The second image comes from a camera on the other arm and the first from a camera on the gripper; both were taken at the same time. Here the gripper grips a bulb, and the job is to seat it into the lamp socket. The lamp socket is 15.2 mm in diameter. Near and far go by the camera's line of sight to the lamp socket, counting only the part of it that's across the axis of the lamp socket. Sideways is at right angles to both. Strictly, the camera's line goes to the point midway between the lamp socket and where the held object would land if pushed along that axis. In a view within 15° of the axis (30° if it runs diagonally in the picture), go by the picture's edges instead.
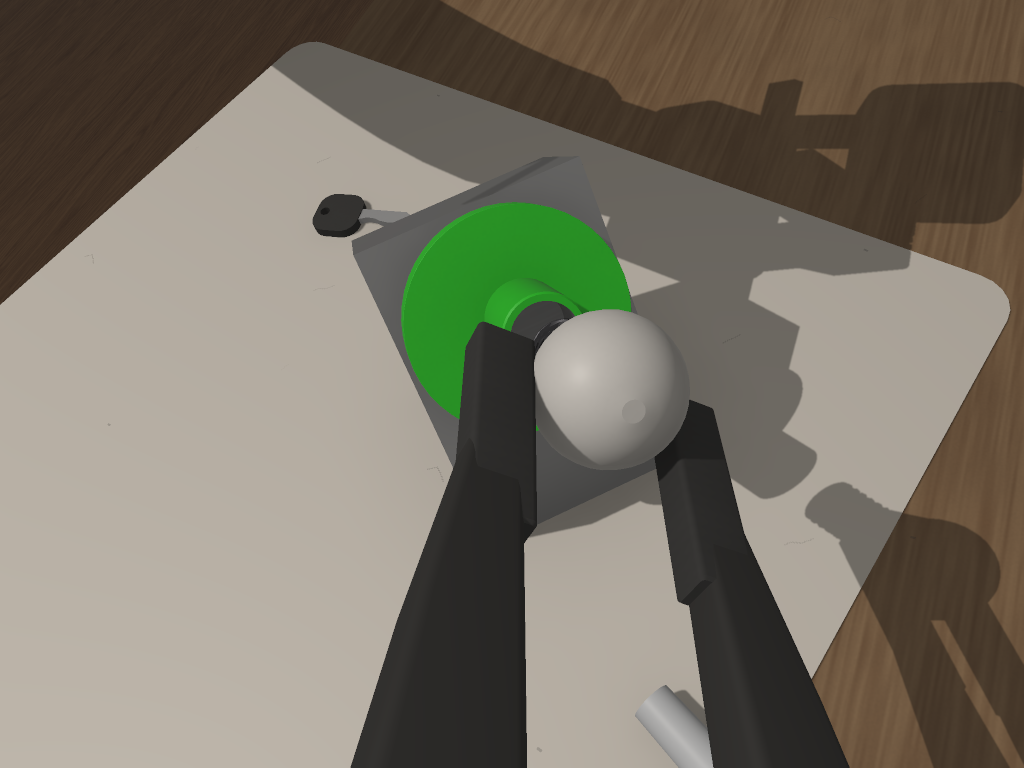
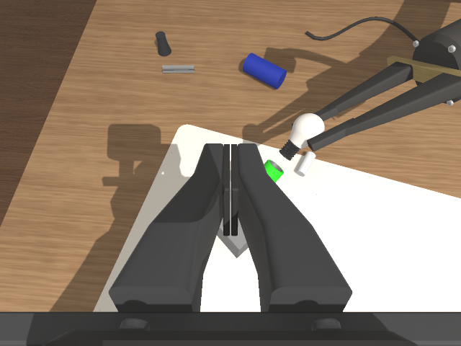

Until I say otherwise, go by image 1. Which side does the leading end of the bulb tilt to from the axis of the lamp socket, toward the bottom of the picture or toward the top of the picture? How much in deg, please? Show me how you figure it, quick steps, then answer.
Leading end at (563, 351)
30 mm back along its center line: (607, 389)
If it were straight, that would be at (607, 389)
The difference has a component of 0.0 px toward the bottom of the picture
At about 5.87 px/mm, that's 0.0 / 5.87 = 0.0 mm
Its back end leans asin(0.0 / 30) = 0° that way
=> 0°

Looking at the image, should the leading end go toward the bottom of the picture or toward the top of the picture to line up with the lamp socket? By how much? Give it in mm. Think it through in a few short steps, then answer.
Leading end at (563, 351), lamp socket at (545, 336)
Gap along the axis ≈ 11.9 mm
Pushed straight in, it lands at (549, 339)
Its miss has a component of 3.3 px toward the bottom of the picture
Scale that way ≈ 4.66 px/mm
Offset = 3.3 / 4.66 = 0.7 mm
=> up, 0.7 mm

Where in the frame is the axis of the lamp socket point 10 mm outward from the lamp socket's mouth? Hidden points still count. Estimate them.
(556, 346)

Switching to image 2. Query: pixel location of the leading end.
(284, 155)

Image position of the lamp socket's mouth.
(276, 166)

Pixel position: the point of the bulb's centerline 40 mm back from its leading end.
(316, 119)

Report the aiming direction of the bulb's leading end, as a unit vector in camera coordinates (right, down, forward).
[-0.59, 0.73, 0.35]

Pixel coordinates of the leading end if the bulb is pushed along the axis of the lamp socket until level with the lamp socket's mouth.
(275, 165)

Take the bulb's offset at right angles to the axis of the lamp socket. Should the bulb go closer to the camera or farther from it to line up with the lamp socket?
Closer

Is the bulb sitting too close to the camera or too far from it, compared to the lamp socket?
Too far
